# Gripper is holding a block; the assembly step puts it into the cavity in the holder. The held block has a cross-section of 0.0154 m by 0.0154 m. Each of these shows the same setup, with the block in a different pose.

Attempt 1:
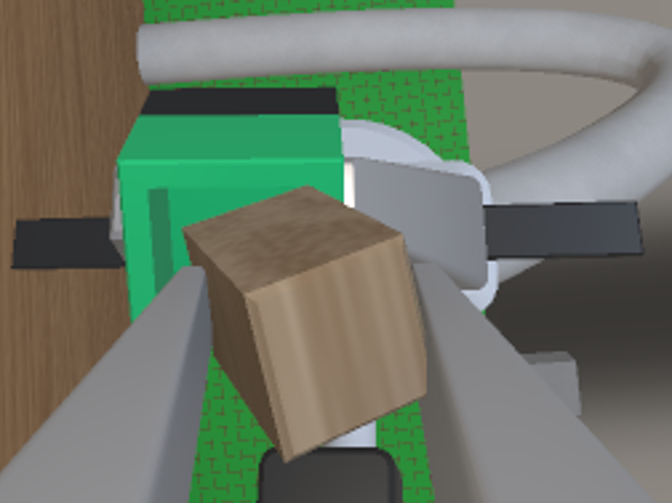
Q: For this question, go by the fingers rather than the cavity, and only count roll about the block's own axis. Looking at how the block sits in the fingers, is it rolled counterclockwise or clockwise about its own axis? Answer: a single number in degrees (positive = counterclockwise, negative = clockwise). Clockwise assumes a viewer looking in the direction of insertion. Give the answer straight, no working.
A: +13
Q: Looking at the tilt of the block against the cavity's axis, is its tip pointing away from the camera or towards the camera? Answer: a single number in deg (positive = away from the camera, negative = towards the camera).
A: +19
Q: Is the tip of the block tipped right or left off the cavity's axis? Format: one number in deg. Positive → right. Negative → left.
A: -19
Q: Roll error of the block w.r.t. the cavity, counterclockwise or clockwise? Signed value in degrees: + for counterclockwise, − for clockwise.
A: +10
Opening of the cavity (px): x=233, y=259
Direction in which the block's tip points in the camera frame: [-0.37, -0.02, 0.93]

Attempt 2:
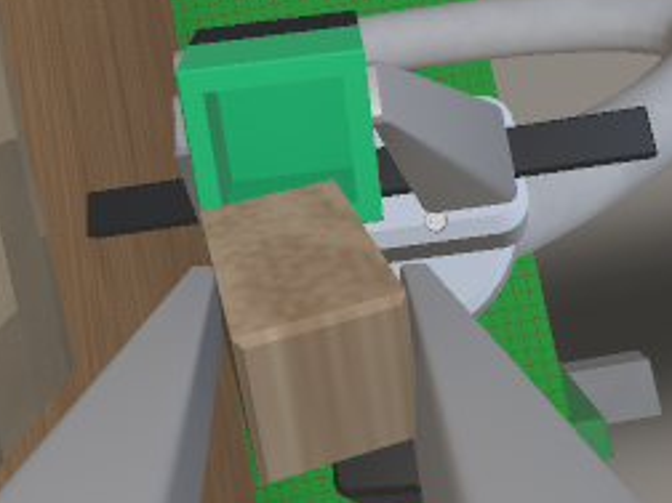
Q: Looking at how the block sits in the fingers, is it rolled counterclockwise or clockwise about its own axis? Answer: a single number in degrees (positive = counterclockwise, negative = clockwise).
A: +8
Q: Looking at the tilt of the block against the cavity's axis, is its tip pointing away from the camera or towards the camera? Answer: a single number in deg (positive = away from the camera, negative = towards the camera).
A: +2
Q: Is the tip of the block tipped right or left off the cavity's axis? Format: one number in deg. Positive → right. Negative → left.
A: -14
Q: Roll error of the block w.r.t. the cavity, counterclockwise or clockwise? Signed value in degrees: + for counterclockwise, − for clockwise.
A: +1
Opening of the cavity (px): x=281, y=149
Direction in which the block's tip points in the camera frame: [-0.24, -0.25, 0.94]

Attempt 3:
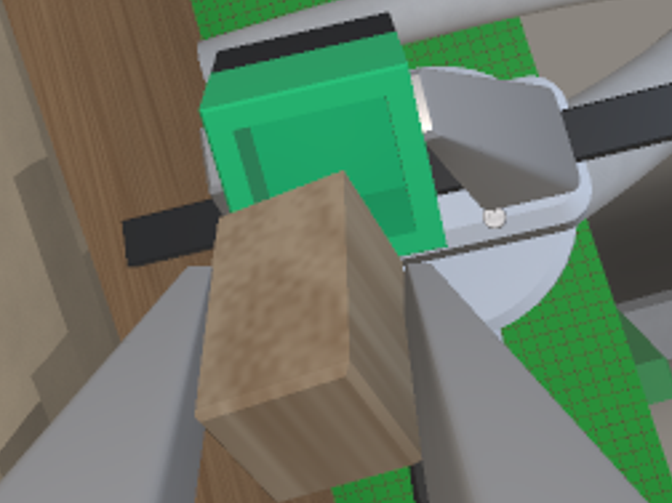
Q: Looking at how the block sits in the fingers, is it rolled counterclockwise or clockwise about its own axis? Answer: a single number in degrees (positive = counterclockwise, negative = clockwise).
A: +27
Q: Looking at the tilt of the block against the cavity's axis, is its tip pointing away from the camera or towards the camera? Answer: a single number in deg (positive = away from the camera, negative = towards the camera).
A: -14
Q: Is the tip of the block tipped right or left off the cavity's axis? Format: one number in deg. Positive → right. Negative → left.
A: +2
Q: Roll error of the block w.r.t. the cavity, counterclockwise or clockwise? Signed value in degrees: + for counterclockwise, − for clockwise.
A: +14
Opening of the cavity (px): x=326, y=182
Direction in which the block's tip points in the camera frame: [0.01, -0.52, 0.85]

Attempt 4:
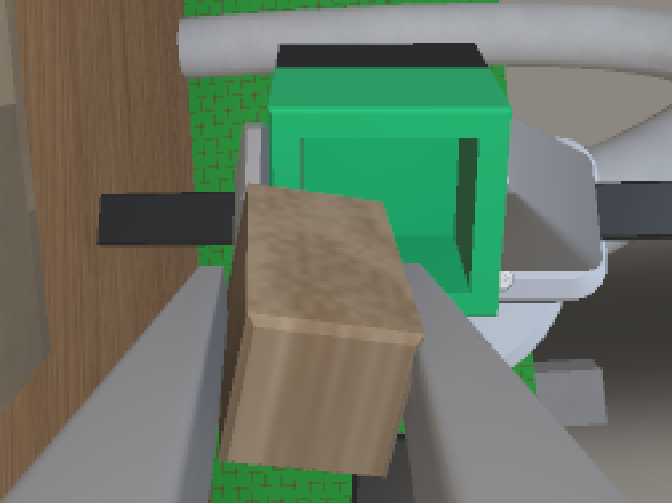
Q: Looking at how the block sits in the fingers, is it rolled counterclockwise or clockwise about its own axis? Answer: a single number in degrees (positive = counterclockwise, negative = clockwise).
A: -11
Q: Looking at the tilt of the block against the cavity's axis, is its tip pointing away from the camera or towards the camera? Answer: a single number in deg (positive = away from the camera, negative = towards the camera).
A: 0
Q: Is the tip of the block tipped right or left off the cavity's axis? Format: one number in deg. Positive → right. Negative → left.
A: -5
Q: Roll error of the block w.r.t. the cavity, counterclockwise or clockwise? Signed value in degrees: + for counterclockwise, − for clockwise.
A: -11
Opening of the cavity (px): x=387, y=218
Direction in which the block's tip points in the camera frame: [-0.08, -0.29, 0.95]

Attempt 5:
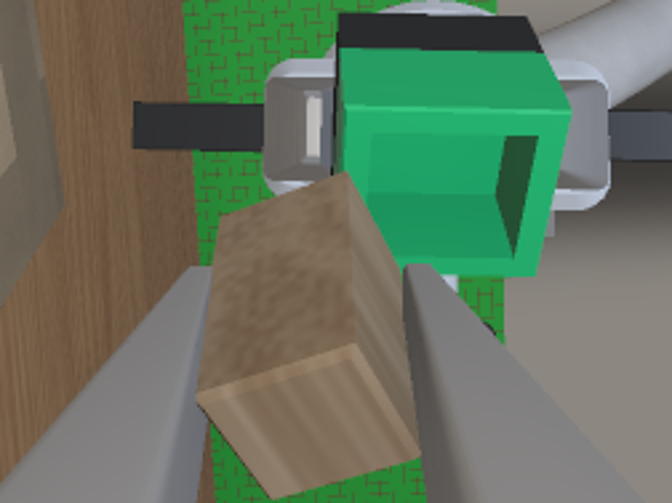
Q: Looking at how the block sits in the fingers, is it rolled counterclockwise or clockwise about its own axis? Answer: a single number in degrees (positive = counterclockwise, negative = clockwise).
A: +24
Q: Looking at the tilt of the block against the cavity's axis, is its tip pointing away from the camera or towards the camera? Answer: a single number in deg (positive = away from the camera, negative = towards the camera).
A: +2
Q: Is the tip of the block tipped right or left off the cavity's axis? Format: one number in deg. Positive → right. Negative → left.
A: 0
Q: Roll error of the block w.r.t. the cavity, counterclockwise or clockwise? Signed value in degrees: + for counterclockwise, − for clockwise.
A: +26
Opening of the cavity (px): x=446, y=198
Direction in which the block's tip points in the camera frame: [0.01, -0.45, 0.89]

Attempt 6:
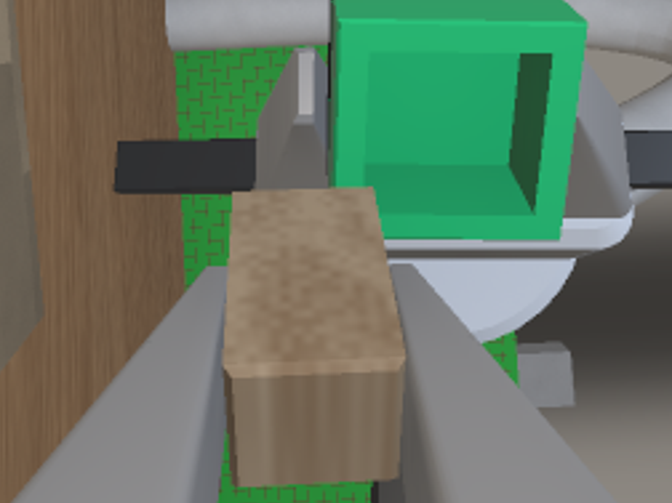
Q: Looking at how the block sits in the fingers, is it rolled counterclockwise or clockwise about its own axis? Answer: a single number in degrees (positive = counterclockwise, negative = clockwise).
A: 0
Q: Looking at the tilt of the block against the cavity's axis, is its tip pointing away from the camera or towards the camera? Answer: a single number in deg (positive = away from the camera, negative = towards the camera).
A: -8
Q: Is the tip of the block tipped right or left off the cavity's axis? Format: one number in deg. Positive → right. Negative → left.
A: -1
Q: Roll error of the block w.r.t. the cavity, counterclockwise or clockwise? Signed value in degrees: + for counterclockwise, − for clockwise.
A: +1
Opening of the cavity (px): x=454, y=136
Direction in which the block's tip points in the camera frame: [-0.05, -0.44, 0.90]

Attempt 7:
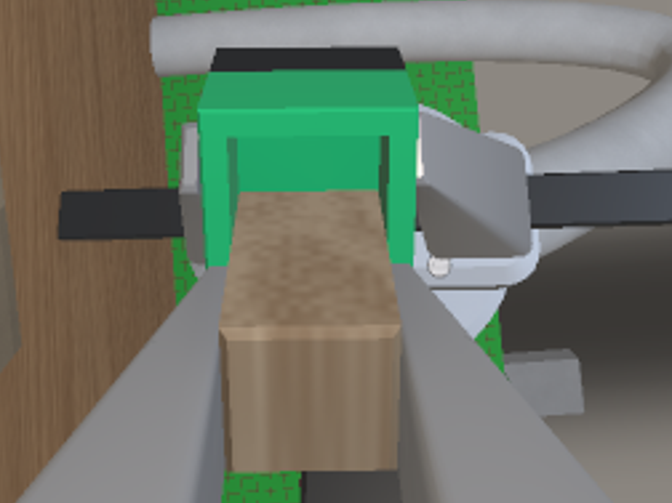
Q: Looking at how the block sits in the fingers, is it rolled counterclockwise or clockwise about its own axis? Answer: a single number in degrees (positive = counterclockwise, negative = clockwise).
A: 0
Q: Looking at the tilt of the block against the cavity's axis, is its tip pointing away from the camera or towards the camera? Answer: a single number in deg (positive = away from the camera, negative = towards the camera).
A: 0
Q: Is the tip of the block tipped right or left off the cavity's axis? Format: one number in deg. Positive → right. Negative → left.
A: 0
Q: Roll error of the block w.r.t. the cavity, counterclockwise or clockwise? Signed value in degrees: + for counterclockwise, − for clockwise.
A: 0
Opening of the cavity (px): x=308, y=208
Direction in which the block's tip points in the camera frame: [-0.01, -0.30, 0.95]
